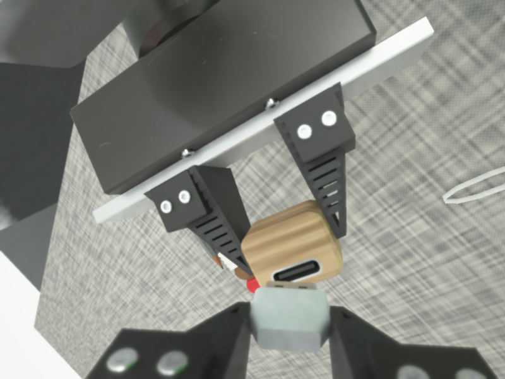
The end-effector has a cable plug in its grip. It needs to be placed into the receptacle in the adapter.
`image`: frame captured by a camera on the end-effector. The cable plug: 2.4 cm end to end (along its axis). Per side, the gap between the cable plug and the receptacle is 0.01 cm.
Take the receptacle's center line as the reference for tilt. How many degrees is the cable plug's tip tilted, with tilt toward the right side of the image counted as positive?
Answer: -4°

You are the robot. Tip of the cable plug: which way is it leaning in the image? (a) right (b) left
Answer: b

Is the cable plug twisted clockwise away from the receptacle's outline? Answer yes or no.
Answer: Yes

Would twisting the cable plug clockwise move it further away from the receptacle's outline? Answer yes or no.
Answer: Yes

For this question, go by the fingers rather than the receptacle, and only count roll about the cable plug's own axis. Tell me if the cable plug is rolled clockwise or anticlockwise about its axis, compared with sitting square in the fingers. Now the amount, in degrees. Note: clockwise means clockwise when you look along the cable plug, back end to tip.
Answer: 0 degrees

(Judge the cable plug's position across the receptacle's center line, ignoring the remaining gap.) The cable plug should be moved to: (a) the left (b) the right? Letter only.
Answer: b

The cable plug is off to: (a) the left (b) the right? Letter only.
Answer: a

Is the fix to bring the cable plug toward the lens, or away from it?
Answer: Toward the lens, 1 mm.

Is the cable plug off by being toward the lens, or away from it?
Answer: Away from the lens, 1 mm.

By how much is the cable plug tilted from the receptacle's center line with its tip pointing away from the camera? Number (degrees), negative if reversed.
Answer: 2
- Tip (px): (291, 287)
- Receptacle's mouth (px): (296, 272)
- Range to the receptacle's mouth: 11.2 cm
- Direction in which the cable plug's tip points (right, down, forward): [0.12, -0.24, 0.96]

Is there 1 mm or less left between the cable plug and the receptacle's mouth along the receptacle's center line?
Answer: No
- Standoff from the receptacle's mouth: 8 mm
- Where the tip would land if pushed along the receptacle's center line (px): (293, 274)
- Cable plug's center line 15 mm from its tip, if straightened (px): (285, 317)
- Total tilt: 4 degrees
